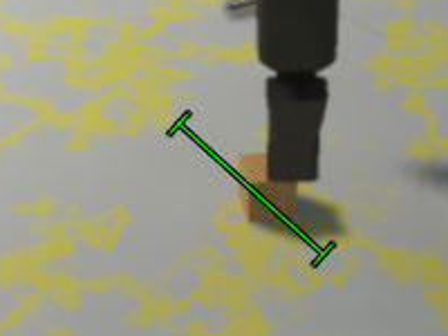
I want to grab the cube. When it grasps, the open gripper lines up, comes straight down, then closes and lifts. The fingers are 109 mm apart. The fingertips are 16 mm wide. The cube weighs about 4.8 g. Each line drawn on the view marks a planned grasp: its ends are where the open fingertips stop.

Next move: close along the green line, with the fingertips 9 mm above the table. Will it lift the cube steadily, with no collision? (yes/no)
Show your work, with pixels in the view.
Open fingertips: (178, 123) and (323, 254)
Way in: clear.
The fingers overlap it by 11 mm from their tips.
Width at the pads: 23 mm
Once gripped, the pads press on it about 5° from head-on.
Weight: about 4.8 g
Center of mass: (267, 186), 6 mm horizontally from the middle of where it's gripped
The pads can hold that.
Answer: yes
